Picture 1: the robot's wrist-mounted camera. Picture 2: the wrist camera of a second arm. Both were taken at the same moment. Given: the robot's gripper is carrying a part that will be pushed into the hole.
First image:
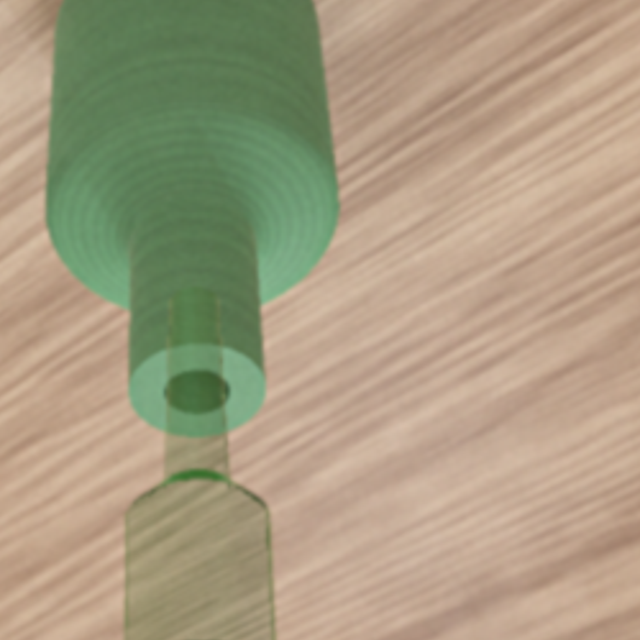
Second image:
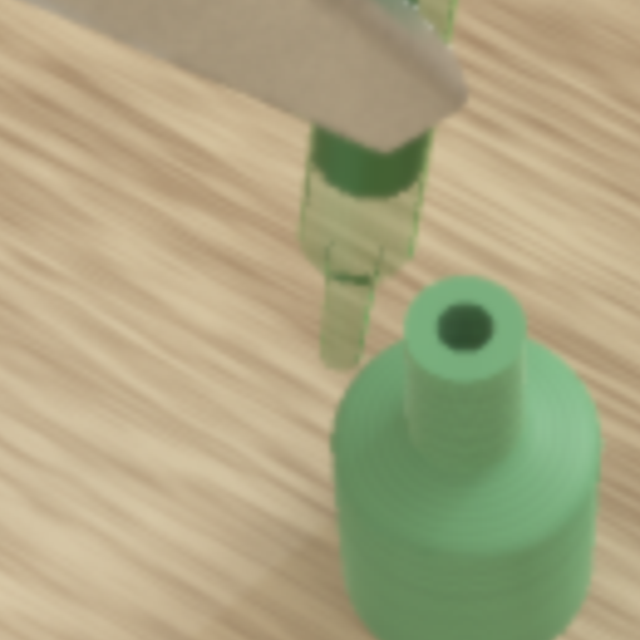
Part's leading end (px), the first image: (193, 302)
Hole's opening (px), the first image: (197, 392)
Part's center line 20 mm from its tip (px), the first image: (197, 501)
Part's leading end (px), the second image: (340, 354)
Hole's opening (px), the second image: (465, 327)
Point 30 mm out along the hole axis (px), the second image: (463, 164)
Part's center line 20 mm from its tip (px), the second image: (355, 244)
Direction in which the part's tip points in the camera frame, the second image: [-0.11, 0.53, 0.84]
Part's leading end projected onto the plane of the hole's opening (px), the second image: (341, 363)
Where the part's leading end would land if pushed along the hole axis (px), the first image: (193, 287)

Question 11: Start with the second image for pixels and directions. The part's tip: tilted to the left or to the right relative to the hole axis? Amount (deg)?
7° left

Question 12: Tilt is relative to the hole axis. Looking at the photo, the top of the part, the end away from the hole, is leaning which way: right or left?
right

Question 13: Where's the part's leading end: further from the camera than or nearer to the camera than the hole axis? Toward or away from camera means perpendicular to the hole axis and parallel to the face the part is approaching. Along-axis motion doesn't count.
Nearer

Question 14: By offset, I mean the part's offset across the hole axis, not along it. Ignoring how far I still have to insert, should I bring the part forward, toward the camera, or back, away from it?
I should bring it back.

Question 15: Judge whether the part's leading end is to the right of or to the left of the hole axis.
Left

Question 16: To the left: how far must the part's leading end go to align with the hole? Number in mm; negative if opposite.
-12.9

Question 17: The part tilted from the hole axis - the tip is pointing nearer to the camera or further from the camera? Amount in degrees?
1° nearer

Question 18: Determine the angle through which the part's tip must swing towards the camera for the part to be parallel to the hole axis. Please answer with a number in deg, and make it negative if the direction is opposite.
-1

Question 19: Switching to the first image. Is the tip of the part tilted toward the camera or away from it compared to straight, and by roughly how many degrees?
Toward the camera, 7°

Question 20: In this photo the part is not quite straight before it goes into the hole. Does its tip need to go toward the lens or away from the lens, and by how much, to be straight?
Away from the lens, 7°
